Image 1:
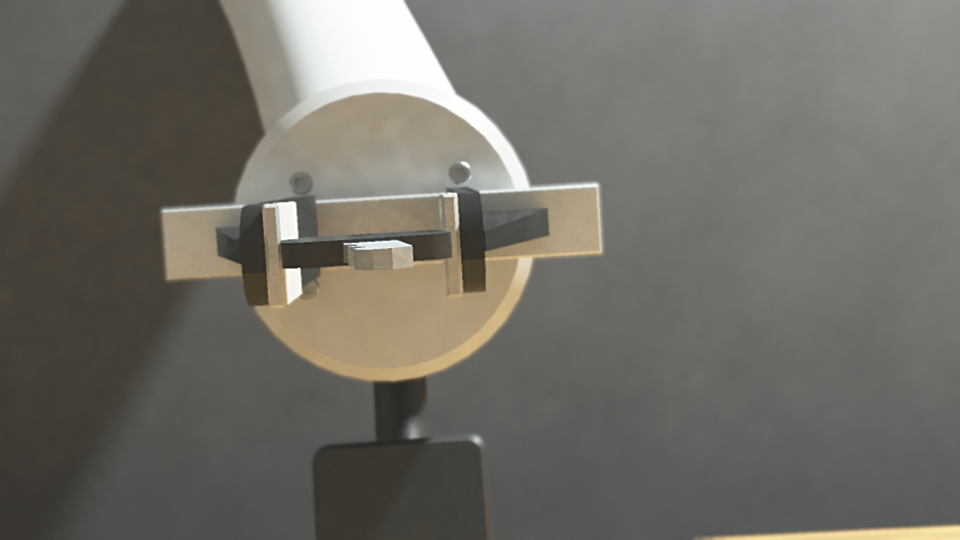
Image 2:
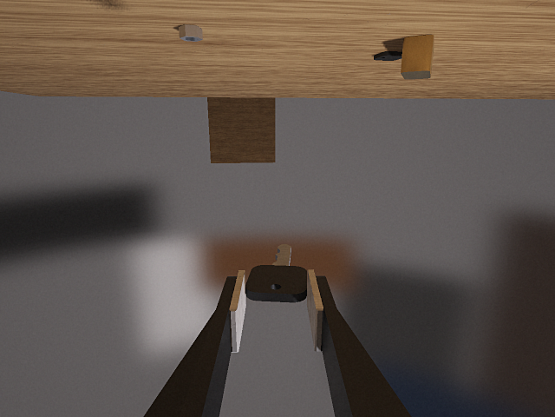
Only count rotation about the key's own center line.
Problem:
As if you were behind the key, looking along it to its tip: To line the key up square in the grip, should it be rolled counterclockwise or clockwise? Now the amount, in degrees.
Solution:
0°

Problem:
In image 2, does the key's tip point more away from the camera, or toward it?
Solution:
away
